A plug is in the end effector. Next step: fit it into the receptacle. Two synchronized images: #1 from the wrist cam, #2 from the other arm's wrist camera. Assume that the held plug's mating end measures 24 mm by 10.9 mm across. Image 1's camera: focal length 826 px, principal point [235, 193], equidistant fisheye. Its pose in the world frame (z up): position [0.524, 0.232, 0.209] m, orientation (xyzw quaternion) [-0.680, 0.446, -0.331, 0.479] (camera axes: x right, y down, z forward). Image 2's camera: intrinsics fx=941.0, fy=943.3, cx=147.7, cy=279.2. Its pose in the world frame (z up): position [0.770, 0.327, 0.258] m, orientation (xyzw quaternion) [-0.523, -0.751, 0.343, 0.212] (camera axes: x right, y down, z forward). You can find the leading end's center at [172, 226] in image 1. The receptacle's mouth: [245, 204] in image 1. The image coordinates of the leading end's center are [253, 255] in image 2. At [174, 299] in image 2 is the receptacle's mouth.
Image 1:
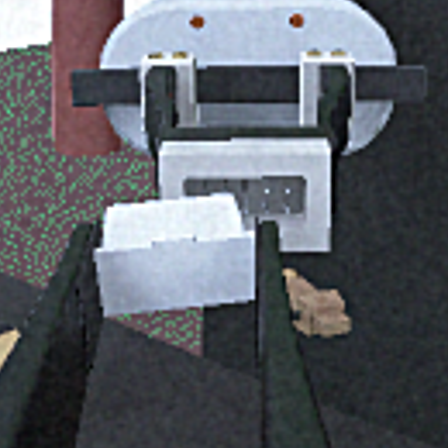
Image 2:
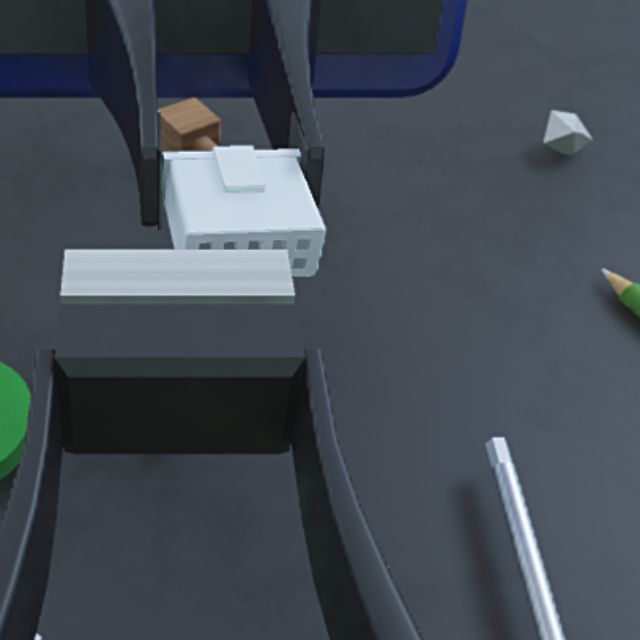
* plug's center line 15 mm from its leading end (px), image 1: [175, 258]
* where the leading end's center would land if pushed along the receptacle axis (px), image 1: [177, 207]
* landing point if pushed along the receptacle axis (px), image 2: [259, 301]
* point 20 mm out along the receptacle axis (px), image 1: [244, 241]
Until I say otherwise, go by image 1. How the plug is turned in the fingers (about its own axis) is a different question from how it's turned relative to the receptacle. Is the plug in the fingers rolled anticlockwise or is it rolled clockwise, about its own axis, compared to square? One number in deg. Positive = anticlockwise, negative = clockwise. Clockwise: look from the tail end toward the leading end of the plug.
3
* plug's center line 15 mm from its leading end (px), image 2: [236, 201]
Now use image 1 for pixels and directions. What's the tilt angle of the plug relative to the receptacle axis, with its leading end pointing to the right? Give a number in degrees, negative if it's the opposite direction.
-7
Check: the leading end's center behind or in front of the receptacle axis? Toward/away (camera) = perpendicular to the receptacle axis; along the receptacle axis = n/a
behind
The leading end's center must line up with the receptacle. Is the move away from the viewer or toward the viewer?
toward
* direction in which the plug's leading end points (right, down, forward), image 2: [0.12, 0.67, -0.73]
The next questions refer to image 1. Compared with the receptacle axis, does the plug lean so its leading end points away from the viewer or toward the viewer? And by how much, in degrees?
1° away
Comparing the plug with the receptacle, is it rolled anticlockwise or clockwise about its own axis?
anticlockwise
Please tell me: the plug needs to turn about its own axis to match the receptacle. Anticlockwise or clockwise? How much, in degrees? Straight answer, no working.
3° clockwise
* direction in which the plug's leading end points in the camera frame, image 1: [-0.10, -0.32, 0.94]
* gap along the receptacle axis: 11.1 mm
